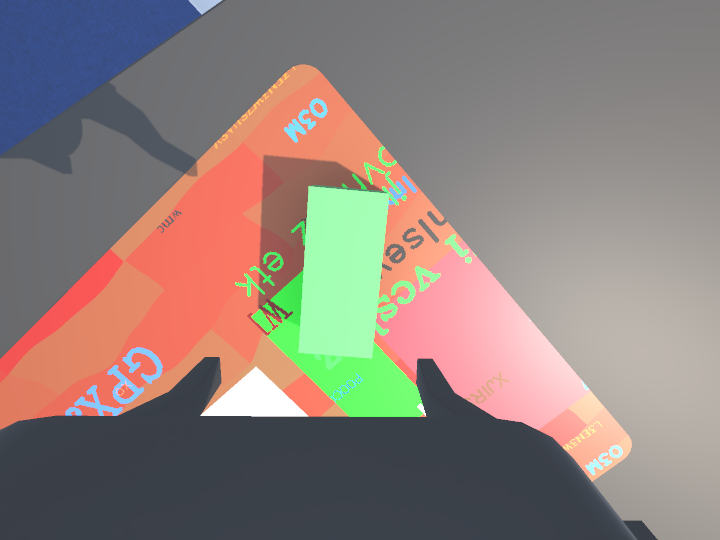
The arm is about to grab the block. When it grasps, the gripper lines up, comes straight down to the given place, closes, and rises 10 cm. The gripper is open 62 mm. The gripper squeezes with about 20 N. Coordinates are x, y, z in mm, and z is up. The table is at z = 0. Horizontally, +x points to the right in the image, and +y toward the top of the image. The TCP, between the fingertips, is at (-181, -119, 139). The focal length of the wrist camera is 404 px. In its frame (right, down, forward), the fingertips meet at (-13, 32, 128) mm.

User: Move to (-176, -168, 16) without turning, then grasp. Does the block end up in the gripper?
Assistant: No.

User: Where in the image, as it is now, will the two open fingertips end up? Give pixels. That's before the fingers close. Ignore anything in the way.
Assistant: (294, 350) and (391, 350)

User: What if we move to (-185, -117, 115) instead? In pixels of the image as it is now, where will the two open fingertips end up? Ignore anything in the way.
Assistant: (228, 334) and (394, 335)

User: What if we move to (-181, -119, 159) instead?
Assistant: (197, 404) and (427, 405)

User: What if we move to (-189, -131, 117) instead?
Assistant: (220, 373) and (385, 374)

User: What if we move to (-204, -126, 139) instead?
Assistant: (149, 391) and (344, 392)
